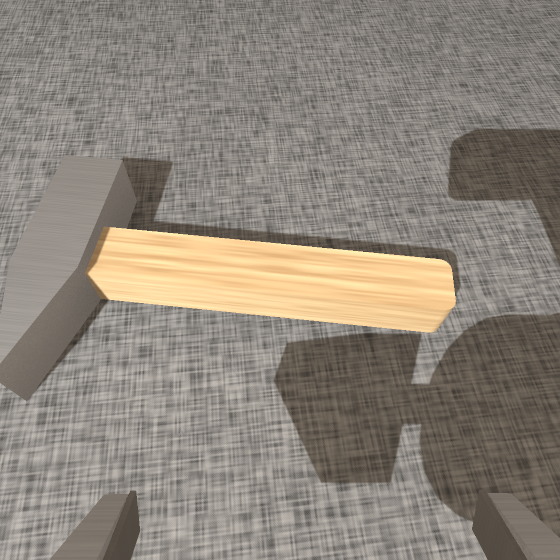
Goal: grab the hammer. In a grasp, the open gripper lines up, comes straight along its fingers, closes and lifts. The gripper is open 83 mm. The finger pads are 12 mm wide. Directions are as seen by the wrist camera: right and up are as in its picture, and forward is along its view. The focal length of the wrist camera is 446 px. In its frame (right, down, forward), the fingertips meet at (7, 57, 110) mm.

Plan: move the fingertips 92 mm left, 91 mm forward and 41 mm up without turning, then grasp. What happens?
It swings in the fingers, since they grip too far from its center of mass.

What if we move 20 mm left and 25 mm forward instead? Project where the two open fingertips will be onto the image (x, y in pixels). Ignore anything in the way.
(99, 467) and (374, 466)

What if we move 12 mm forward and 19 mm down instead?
(153, 555) and (455, 553)
